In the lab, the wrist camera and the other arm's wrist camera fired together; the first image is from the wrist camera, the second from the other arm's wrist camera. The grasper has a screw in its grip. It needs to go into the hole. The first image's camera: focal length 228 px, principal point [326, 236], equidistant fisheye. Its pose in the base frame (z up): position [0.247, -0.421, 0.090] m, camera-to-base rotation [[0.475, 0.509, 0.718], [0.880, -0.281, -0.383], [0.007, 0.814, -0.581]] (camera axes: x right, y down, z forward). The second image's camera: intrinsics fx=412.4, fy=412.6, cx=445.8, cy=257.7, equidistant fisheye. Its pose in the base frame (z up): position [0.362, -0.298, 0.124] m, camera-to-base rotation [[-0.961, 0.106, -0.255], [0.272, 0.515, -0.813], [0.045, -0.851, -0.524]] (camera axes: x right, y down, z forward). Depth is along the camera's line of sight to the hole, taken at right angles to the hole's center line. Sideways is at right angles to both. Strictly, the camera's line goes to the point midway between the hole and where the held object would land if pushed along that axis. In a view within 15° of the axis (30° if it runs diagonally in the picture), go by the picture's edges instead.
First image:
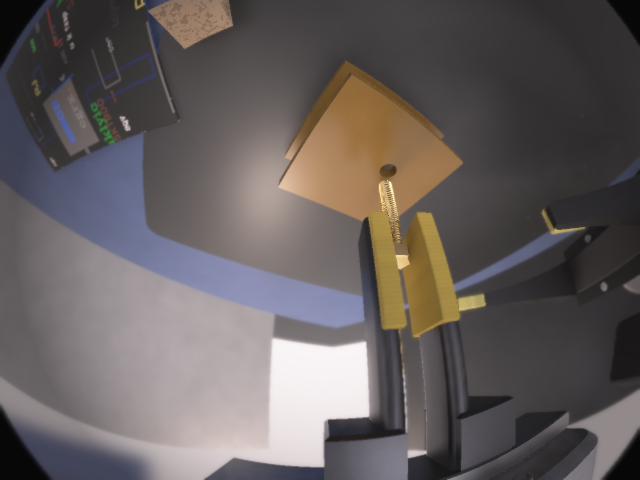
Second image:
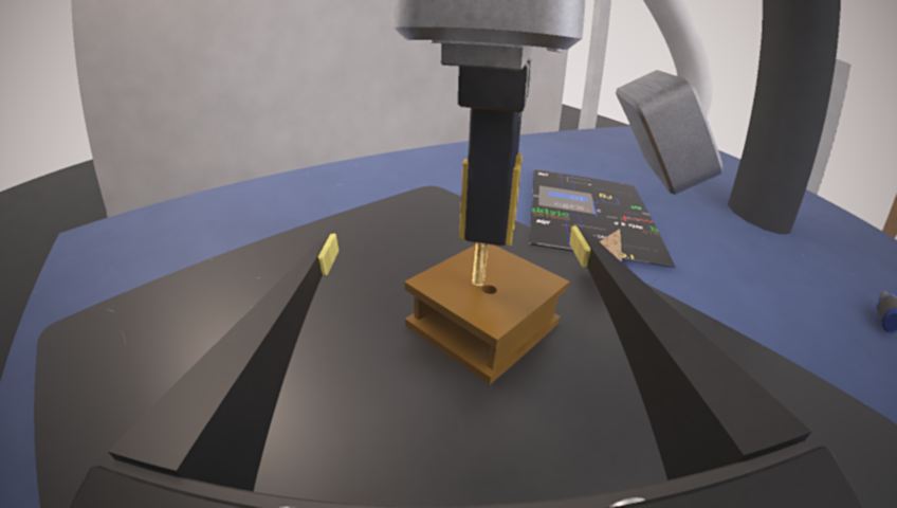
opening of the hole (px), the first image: [388, 170]
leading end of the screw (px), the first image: [385, 184]
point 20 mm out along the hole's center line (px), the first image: [400, 211]
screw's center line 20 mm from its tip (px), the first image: [392, 226]
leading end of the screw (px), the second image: [478, 282]
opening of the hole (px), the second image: [489, 289]
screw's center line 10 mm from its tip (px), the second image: [480, 261]
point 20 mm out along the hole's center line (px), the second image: [494, 247]
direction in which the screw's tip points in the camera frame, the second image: [-0.06, 0.88, 0.47]
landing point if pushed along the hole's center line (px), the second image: [477, 286]
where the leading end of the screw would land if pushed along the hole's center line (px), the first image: [384, 181]

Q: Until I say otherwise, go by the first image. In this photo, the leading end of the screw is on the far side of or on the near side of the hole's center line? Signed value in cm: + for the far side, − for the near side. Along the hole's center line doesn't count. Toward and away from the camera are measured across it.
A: 0.44

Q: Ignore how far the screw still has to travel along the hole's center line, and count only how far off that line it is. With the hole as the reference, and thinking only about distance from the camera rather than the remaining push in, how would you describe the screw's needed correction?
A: Closer to the camera

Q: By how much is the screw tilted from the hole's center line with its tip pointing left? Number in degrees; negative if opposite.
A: -3

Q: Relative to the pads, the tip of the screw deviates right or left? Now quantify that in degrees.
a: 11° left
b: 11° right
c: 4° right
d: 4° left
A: c

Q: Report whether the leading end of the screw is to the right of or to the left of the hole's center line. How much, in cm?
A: left, 0.26 cm

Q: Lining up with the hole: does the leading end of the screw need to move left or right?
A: right

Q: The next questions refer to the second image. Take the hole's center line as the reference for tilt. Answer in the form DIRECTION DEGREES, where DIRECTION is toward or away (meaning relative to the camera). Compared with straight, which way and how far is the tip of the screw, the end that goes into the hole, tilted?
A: toward 3
